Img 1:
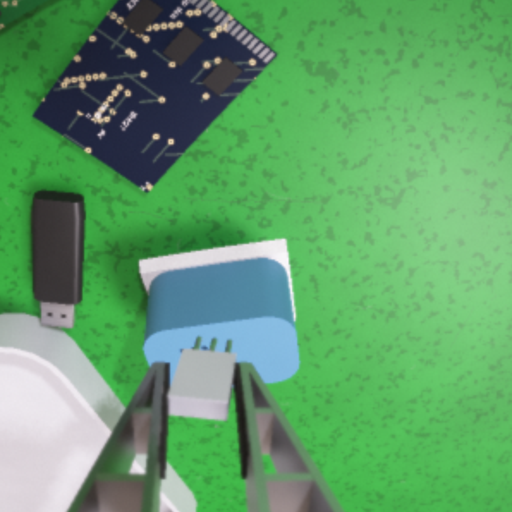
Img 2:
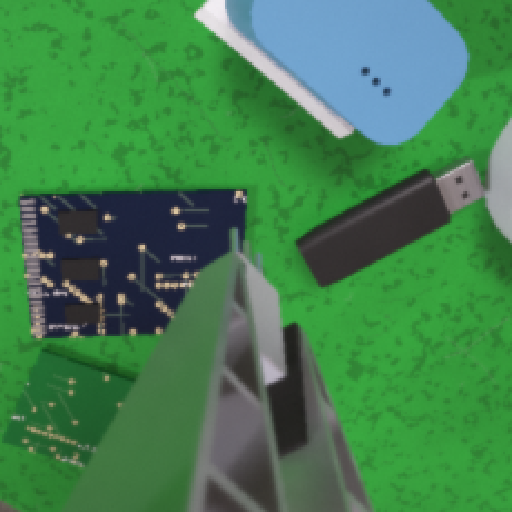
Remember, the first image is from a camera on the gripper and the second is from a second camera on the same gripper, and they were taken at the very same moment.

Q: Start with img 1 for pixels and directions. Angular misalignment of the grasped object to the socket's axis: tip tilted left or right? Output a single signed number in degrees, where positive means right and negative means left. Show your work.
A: Tip at (214, 340)
20 mm back along its center line: (202, 387)
If it were straight, that would be at (215, 410)
The difference has a component of 13.0 px left
At about 4.91 px/mm, that's 13.0 / 4.91 = 2.6 mm
Its back end leans asin(2.6 / 20) = 7° that way, so its tip points right
Answer: +7
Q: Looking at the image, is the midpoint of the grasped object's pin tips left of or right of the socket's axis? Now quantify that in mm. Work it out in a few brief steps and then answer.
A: Tip at (214, 340), socket at (193, 349)
Gap along the axis ≈ 34.7 mm
Pushed straight in, it lands at (213, 246)
Its miss has a component of 19.1 px right
Scale that way ≈ 3.43 px/mm
Offset = 19.1 / 3.43 = 5.6 mm
Answer: Right, 5.6 mm
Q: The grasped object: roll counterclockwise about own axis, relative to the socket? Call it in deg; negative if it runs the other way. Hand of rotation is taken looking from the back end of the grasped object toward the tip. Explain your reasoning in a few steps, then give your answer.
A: Across its tip, its midline runs from (196, 338) to (232, 341)
Matched to the socket, that would run from (196, 341) to (232, 338)
So it's rolled about 12° clockwise
Answer: -12
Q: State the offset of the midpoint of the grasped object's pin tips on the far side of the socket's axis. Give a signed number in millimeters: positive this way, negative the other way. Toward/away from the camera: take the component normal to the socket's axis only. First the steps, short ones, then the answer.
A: Img 1: tip at (214, 340), socket at (193, 349)
Img 2: tip at (246, 243), socket at (376, 82)
Let g be the gap along the axis, d the offset away from img 1's camera, and s the offset to the right in img 1
s ≈ 5.6 mm
In img 1 it looks -2.4 mm out along the axis: 0.74 g + 0.67 d - 0.01 s = -2.4
In img 2 it looks 35.1 mm across the axis (down is positive): -0.91 d - 0.42 s = 35.1
Solving: g = 34.1 mm, d = -41.2 mm
Answer: -41.2
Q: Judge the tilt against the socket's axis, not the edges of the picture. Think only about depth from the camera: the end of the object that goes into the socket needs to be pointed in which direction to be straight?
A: Toward the camera
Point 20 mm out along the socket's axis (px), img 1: (192, 399)
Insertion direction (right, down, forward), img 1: [0.01, -0.79, 0.61]
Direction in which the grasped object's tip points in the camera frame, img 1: [0.15, -0.55, 0.82]
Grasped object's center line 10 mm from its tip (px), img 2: (248, 282)
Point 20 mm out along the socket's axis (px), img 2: (413, 103)
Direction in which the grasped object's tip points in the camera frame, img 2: [-0.04, -0.73, 0.69]
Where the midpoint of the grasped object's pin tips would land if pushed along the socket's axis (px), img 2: (211, 181)
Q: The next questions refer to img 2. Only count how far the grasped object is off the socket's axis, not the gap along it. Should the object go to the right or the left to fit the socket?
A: It should go to the right.
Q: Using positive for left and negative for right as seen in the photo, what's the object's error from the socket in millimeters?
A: +36.3 mm
